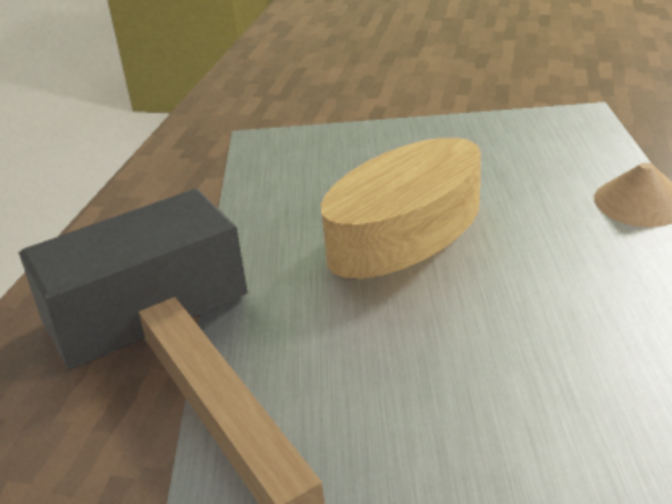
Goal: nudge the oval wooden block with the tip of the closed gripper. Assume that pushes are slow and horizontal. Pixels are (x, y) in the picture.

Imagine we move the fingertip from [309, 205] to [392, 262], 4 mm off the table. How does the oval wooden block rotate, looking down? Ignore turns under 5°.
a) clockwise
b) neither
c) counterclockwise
c

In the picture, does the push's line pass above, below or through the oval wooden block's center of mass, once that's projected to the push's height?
Below it

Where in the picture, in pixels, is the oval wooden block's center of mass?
[405, 203]

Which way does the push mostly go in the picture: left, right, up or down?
right
